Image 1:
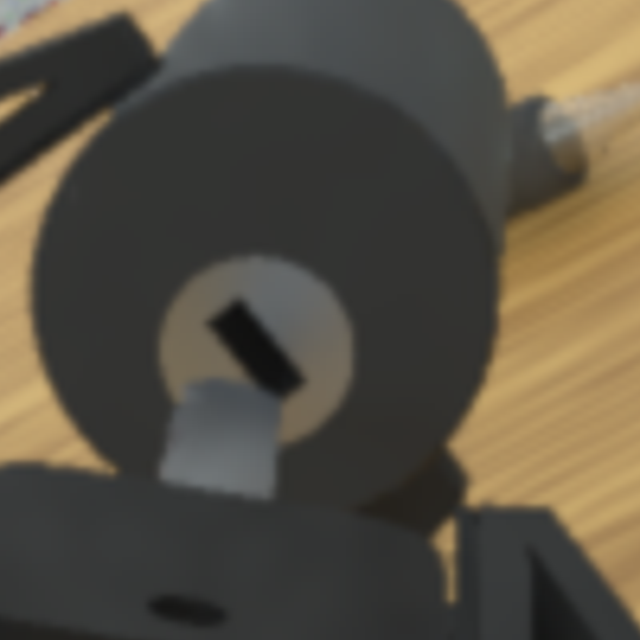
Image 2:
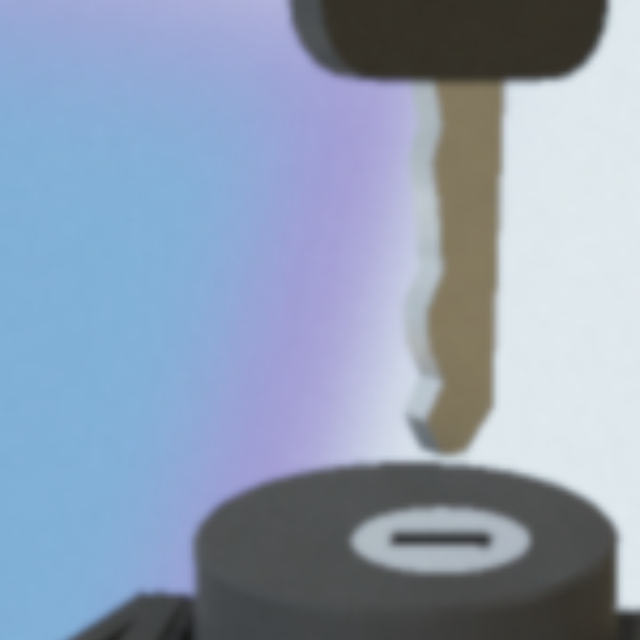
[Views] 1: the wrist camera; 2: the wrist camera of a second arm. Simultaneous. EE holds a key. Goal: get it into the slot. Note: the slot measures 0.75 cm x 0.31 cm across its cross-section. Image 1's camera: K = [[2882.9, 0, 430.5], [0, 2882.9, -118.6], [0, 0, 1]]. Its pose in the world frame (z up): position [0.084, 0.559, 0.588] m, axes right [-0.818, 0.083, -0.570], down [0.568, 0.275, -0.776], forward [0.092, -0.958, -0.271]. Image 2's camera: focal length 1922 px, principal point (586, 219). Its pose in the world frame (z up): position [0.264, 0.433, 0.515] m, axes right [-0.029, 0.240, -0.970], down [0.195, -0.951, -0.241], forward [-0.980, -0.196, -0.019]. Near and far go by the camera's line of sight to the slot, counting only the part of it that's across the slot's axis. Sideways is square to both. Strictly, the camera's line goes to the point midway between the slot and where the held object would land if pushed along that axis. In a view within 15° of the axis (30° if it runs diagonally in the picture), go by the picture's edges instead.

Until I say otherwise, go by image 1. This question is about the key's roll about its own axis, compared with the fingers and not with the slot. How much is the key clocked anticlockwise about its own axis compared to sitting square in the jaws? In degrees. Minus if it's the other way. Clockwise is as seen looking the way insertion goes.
-9
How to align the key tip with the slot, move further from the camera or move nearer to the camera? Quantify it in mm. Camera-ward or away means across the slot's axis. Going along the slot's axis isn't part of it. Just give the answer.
1.5 mm nearer
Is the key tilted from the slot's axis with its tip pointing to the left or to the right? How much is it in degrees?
3 degrees left
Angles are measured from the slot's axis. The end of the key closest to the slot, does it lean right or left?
It leans left.
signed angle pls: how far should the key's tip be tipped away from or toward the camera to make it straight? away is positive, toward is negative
-3°
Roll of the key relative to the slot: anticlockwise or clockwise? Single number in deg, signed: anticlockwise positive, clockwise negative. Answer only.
42
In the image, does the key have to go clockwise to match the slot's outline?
Yes.
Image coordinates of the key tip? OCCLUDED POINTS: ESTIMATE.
(226, 399)
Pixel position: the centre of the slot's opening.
(256, 352)
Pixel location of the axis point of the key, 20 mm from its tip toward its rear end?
(210, 485)
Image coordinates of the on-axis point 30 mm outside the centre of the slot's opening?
(204, 491)
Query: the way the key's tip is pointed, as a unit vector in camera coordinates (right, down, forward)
[-0.03, -0.07, 1.00]
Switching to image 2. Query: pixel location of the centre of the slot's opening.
(441, 539)
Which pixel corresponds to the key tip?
(443, 451)
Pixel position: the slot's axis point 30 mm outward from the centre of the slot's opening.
(446, 140)
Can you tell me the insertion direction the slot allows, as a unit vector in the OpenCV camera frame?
[-0.03, 0.98, 0.20]
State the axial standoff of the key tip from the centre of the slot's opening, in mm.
7.4
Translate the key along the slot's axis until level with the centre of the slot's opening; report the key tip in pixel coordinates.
(441, 548)
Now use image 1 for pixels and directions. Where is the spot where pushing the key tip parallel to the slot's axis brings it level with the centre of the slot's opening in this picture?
(238, 368)
